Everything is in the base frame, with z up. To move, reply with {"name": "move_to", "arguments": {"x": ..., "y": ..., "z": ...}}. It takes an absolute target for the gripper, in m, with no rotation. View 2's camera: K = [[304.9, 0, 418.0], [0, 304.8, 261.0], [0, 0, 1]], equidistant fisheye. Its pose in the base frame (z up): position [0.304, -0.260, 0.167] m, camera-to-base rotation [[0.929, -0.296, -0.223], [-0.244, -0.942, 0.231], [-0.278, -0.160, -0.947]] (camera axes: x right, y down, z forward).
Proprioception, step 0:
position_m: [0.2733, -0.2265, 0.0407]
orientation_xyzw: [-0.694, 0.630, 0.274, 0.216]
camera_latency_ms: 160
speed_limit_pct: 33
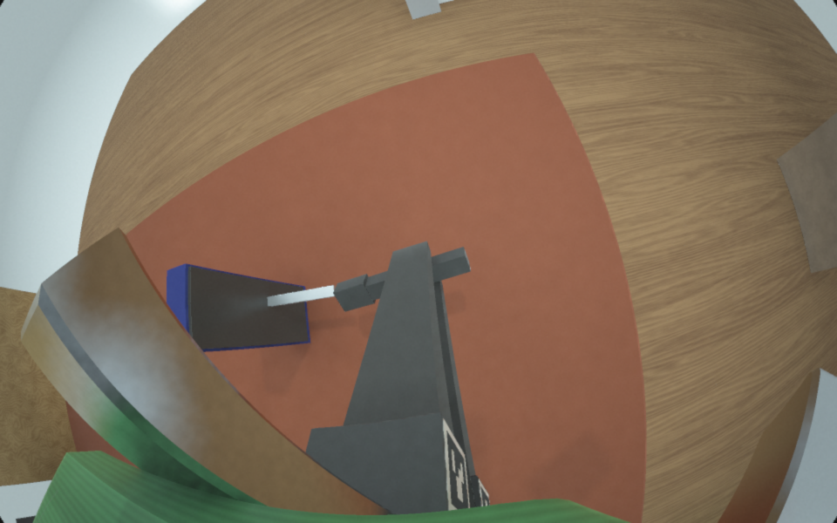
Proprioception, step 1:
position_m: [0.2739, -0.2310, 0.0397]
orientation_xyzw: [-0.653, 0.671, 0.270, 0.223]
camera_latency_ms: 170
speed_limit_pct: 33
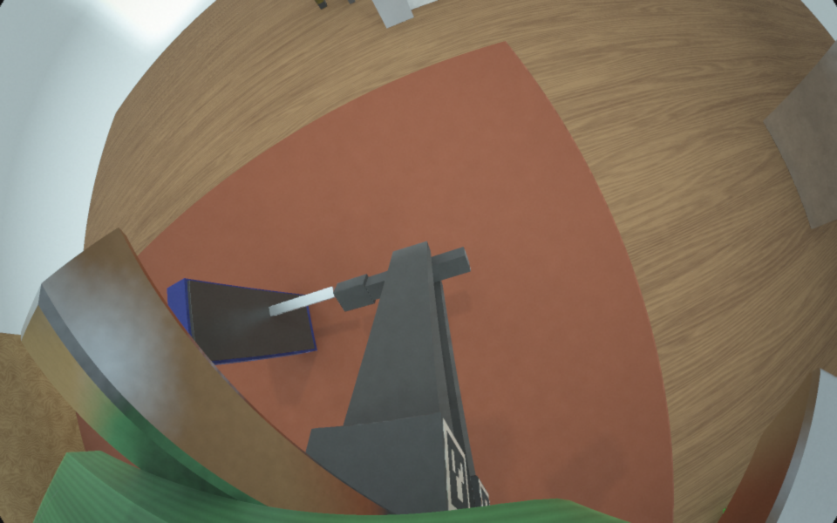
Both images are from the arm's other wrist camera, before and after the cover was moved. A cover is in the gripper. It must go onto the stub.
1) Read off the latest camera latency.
170 ms
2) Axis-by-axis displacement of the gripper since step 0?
[0.0006, -0.0045, -0.0010]
